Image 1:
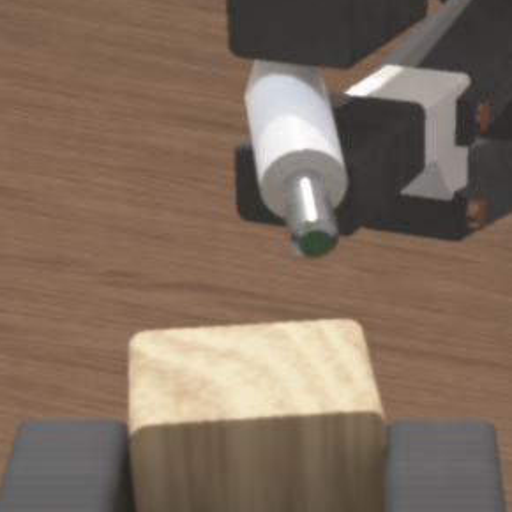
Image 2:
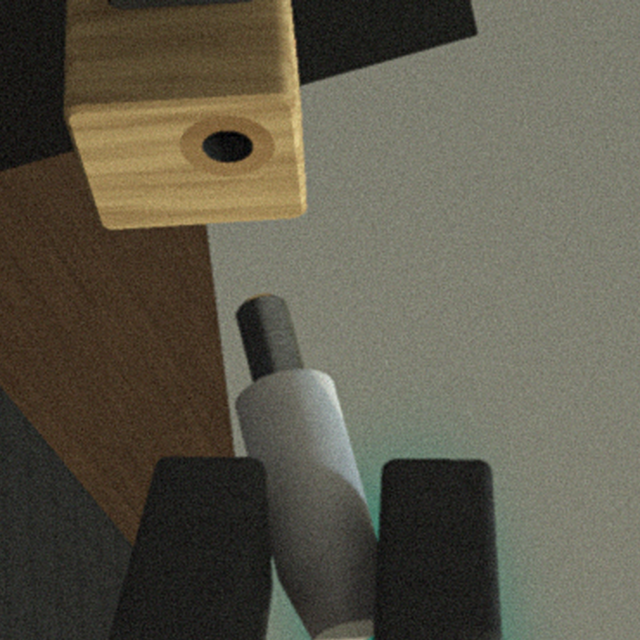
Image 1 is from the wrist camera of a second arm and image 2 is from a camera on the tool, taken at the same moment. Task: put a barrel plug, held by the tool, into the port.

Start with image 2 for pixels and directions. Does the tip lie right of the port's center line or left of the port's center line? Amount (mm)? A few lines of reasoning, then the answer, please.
Tip at (260, 304), port at (227, 146)
Gap along the axis ≈ 24.7 mm
Pushed straight in, it lands at (252, 112)
Its miss has a component of 26.0 px right
Scale that way ≈ 9.08 px/mm
Offset = 26.0 / 9.08 = 2.9 mm
Answer: Right, 2.9 mm
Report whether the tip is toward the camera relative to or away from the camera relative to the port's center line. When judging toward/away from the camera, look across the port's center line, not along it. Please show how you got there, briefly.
Image 2: tip at (260, 304), port at (227, 146)
Image 1: tip at (315, 243), port at (285, 391)
Let g be the gap along the axis, d the offset away from image 2's camera, and s the offset to the right in image 2
s ≈ 2.9 mm
In image 2 it looks 15.7 mm out along the axis: 0.78 g + 0.62 d - 0.01 s = 15.7
In image 1 it looks 5.9 mm across the axis (right is positive): -1.0 d + 0.03 s = 5.9
Solving: g = 24.8 mm, d = -5.8 mm
Answer: Toward
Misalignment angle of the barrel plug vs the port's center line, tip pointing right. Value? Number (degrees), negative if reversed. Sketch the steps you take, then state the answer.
Tip at (260, 304)
30 mm back along its center line: (330, 568)
If it were straight, that would be at (270, 574)
The difference has a component of 59.6 px right
At about 10.61 px/mm, that's 59.6 / 10.61 = 5.6 mm
Its tail end leans asin(5.6 / 30) = 11° that way, so its tip points left
Answer: -11
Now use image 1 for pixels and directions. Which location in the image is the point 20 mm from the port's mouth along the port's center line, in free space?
(269, 293)
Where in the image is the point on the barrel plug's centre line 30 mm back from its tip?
(285, 95)
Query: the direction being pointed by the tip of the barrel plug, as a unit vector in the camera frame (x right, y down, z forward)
[0.14, 0.73, -0.67]
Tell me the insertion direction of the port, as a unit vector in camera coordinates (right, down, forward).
[0.12, 0.59, -0.80]
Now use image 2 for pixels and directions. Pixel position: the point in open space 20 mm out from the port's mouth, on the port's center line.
(232, 297)
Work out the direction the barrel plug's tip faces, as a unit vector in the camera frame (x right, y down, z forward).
[-0.26, -0.89, 0.38]
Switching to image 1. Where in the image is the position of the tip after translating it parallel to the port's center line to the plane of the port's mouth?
(341, 359)
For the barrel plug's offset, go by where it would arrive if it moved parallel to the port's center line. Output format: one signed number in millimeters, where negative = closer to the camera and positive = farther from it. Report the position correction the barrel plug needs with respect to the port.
2.5
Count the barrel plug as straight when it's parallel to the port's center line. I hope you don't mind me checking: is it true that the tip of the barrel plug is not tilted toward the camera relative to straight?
Yes
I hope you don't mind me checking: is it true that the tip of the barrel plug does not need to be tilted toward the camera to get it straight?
No
